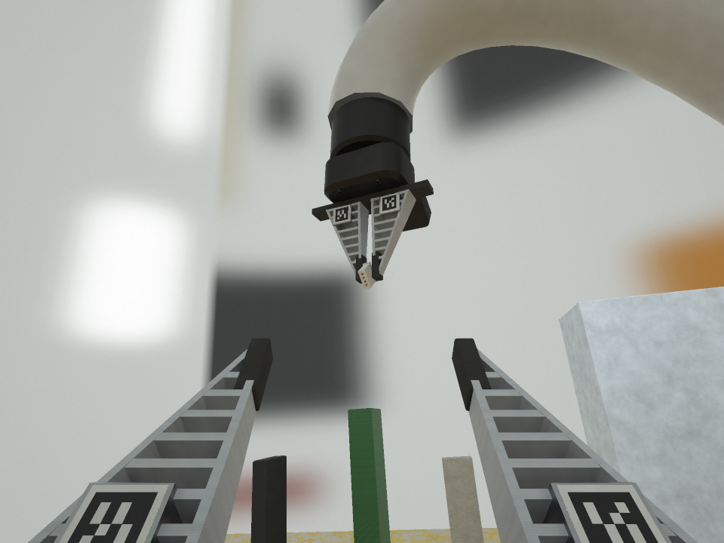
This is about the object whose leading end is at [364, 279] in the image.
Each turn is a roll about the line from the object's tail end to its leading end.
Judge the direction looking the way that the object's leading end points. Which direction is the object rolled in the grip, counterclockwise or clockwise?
Clockwise
